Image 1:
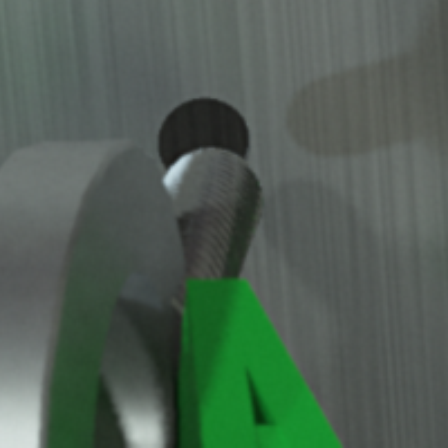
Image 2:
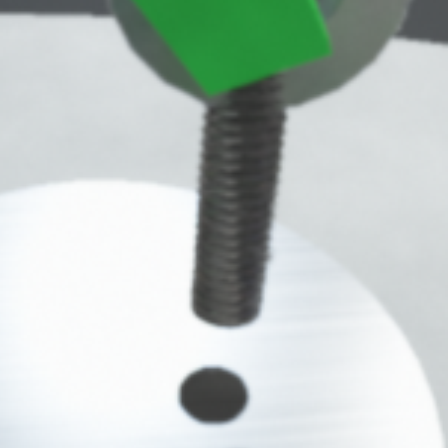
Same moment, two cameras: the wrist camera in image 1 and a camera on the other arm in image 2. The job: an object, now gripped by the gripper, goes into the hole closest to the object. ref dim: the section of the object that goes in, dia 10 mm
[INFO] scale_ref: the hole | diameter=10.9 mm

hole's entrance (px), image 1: (204, 143)
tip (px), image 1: (214, 195)
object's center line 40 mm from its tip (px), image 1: (110, 395)
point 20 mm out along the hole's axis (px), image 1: (227, 209)
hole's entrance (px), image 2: (213, 394)
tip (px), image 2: (225, 309)
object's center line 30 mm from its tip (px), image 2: (247, 90)
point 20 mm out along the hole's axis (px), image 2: (219, 308)
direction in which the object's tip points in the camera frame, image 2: [-0.08, 0.83, 0.55]
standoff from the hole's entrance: 19 mm
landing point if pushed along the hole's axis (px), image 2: (218, 388)
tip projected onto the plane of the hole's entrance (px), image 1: (195, 136)

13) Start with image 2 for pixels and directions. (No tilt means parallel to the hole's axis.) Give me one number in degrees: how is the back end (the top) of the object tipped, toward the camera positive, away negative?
-16.4°

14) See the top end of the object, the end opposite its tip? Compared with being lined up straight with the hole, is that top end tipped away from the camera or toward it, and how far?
Away from the camera, 16.4 degrees.

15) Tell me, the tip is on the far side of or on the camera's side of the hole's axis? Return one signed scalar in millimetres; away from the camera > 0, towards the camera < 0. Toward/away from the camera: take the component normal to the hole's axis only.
+1

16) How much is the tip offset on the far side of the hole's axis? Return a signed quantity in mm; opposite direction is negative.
+1

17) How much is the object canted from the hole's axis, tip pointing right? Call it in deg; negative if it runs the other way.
-1.4

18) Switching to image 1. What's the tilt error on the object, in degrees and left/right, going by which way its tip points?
14.4° right

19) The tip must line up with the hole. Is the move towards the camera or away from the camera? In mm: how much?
away, 1 mm

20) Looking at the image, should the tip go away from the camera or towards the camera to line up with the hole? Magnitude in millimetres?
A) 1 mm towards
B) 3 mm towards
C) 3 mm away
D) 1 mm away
D
